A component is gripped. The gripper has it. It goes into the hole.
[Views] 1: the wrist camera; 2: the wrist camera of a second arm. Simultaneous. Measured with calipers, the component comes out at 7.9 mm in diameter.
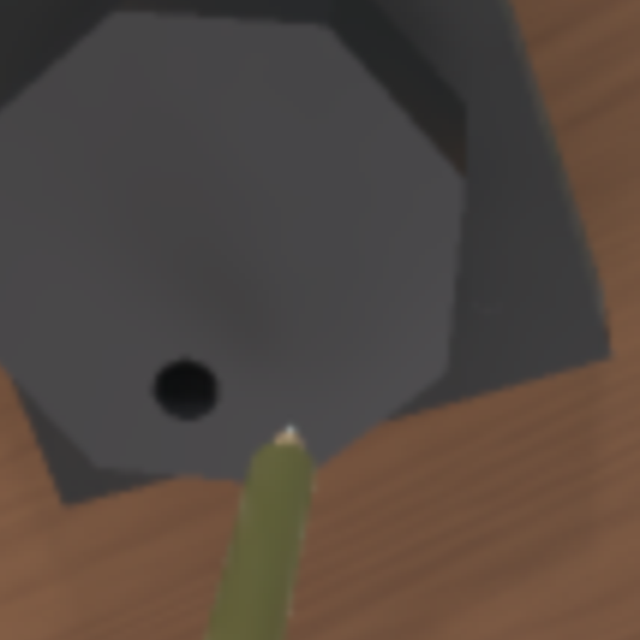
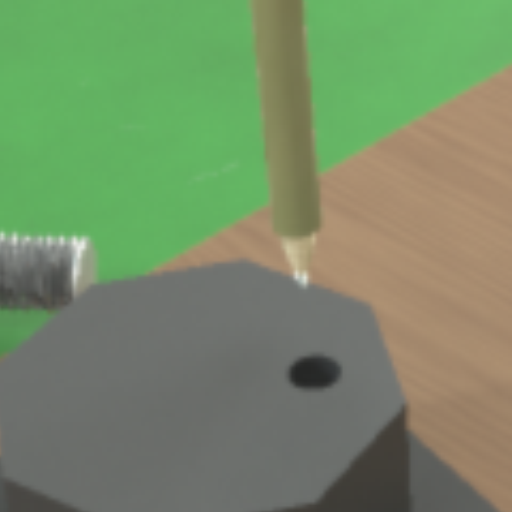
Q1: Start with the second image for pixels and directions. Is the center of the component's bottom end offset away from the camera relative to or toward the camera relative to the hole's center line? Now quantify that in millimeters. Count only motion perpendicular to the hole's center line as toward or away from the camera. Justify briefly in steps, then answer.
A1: The second image: leading end at [302, 285], hole at [314, 372]
The first image: leading end at [291, 430], hole at [186, 390]
Let g be the gap along the axis, d the offset away from the second image's camera, and s the offset to the right in the second image
s ≈ -0.8 mm
In the second image it looks 13.9 mm out along the axis: 0.77 g + 0.63 d = 13.9
In the first image it looks 14.0 mm across the axis (right is positive): 1.0 d + 0.08 s = 14.0
Solving: g = 6.5 mm, d = 14.1 mm
Answer: 14.1 mm away
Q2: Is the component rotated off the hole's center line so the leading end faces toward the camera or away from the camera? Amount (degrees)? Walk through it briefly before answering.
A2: If it were straight, the component would be seen about 53° from end-on
It's seen about 53° from end-on
Its tail end leans 53 - 53 = 0°
Answer: 0°
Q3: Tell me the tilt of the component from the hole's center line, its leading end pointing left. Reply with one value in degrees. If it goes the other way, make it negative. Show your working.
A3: Leading end at [302, 285]
30 mm back along its center line: [288, 128]
If it were straight, that would be at [291, 127]
The difference has a component of 2.6 px left
At about 6.59 px/mm, that's 2.6 / 6.59 = 0.4 mm
Its tail end leans asin(0.4 / 30) = 1° that way, so its leading end points right
Answer: -1
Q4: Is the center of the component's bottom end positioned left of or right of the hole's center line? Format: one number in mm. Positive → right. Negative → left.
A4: -0.8
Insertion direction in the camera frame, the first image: [0.23, -0.30, 0.93]
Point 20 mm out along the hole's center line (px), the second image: [306, 269]
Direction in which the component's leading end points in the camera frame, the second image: [0.02, 0.81, 0.58]
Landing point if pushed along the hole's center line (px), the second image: [305, 317]
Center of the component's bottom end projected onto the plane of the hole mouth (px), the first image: [295, 409]
